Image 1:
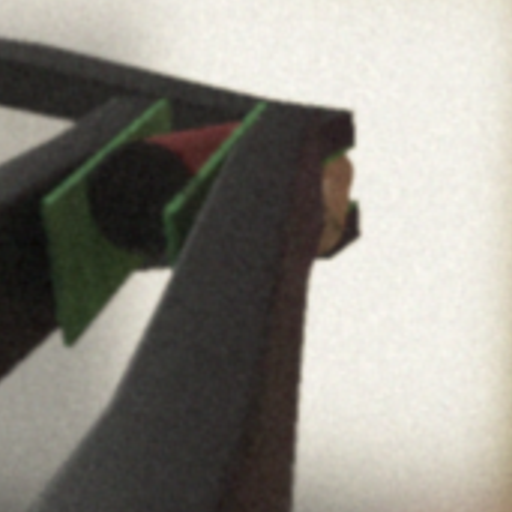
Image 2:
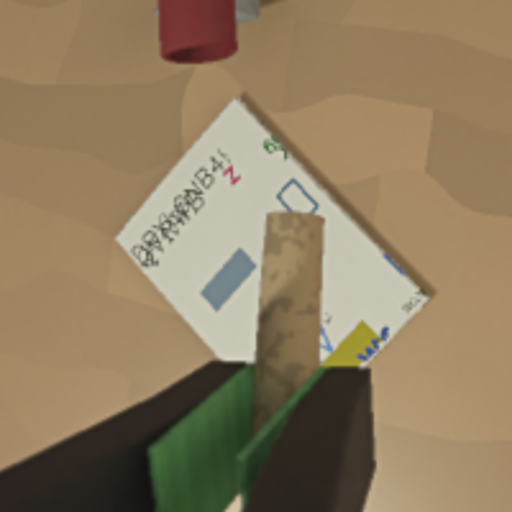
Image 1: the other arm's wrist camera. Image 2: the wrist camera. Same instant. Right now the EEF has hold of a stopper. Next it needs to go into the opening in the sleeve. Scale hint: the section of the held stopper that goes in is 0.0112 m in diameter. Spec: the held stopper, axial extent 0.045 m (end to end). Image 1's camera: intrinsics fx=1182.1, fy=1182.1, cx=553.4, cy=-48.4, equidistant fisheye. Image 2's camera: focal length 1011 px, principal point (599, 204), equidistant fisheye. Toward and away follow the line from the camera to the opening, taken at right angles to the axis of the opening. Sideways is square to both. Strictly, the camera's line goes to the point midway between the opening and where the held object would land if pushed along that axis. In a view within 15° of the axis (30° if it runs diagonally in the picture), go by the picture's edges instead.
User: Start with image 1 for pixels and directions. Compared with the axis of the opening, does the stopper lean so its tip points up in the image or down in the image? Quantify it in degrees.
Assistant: Down, 11°
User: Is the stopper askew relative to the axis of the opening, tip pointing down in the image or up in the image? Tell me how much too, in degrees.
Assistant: Down, 11°
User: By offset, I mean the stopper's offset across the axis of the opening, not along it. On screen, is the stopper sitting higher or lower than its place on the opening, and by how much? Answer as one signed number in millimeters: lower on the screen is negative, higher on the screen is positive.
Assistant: -14.6 mm
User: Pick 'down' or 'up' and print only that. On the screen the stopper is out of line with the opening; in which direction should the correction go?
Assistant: up
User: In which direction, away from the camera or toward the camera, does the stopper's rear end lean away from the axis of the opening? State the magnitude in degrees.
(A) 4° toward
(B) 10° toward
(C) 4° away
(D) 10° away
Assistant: C
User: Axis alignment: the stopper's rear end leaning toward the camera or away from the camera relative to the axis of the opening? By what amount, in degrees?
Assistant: Away, 4°
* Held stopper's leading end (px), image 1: (314, 227)
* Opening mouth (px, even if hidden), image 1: (247, 165)
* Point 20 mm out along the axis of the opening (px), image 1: (277, 156)
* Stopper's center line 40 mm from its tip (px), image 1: (327, 178)
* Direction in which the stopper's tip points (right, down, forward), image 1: [0.13, 0.04, -0.99]
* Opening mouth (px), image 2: (199, 54)
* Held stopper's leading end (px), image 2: (295, 216)
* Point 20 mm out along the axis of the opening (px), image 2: (206, 166)
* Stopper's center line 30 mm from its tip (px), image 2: (286, 391)
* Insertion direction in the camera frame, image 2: [-0.13, -0.99, 0.06]
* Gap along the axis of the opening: 30.3 mm
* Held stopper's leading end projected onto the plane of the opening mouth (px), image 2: (280, 46)
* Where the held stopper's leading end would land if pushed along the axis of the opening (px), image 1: (273, 253)
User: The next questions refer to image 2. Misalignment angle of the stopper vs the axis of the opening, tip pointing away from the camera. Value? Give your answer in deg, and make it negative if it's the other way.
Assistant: +5
